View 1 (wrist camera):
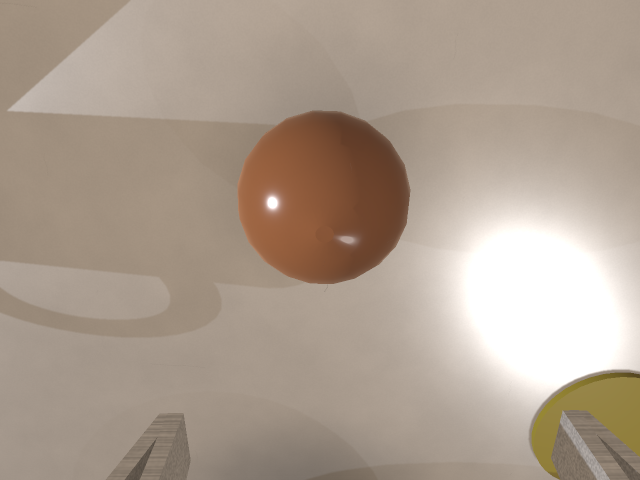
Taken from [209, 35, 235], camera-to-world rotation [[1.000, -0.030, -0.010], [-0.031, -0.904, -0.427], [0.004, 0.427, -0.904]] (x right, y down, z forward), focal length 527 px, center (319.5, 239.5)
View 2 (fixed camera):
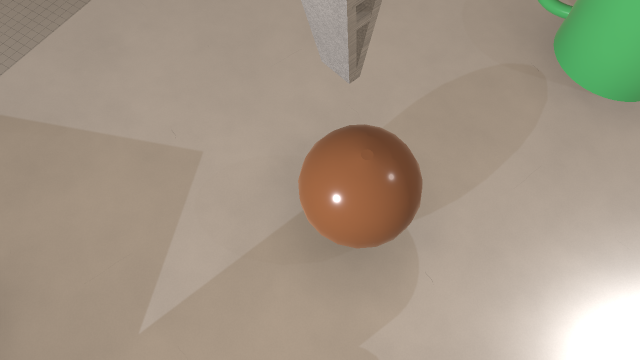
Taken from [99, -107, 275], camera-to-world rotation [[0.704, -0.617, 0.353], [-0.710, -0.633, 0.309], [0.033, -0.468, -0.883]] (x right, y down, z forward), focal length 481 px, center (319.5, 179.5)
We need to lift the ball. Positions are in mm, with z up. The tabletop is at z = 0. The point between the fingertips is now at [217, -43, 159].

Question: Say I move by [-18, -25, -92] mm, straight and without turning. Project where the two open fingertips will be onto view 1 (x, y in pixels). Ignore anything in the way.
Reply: [204, 299] and [396, 298]

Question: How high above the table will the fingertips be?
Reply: 66 mm

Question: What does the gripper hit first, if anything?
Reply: Nothing
